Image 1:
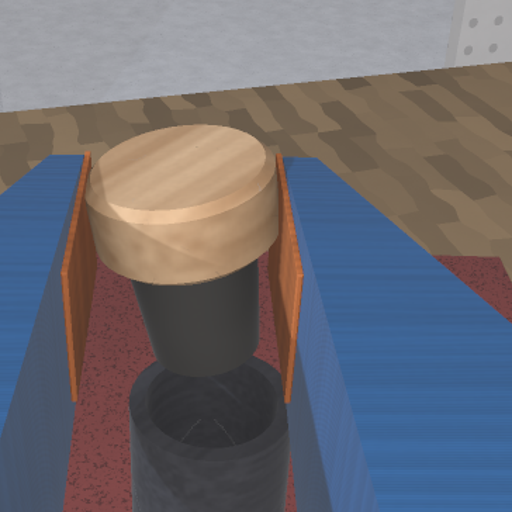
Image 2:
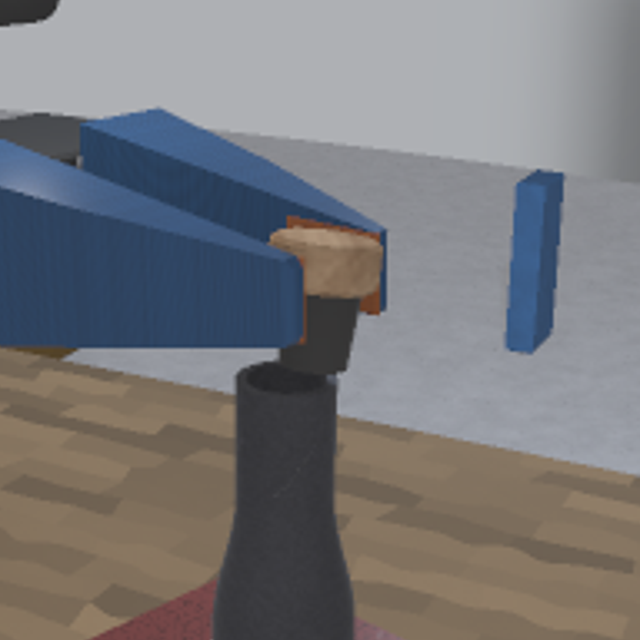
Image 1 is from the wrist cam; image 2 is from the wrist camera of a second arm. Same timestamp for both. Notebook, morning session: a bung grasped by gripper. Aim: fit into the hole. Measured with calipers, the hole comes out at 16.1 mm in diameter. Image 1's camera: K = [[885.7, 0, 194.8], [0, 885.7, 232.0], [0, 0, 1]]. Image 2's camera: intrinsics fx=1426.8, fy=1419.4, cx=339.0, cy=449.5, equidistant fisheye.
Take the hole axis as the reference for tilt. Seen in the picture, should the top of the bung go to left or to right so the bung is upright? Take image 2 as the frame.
left

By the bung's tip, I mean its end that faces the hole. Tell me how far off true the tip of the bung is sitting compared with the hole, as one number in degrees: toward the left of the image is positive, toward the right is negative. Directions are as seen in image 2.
5°

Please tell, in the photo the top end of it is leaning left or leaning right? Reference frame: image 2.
right

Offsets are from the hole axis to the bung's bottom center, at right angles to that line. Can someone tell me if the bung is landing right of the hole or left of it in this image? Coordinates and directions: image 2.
It's landing right of it.

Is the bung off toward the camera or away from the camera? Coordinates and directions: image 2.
toward the camera

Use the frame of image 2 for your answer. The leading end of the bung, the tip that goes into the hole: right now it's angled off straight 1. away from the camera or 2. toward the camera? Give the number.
2

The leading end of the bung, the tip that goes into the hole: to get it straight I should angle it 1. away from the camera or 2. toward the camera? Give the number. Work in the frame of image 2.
1
